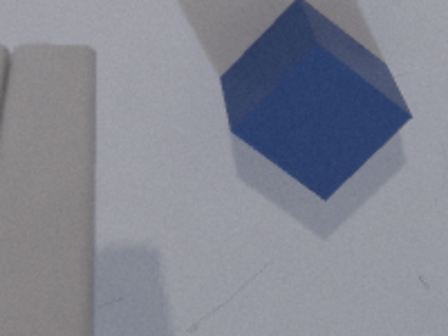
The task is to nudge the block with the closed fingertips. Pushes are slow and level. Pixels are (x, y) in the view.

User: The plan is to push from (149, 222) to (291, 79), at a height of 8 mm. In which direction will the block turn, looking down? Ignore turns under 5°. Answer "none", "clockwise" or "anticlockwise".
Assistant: clockwise
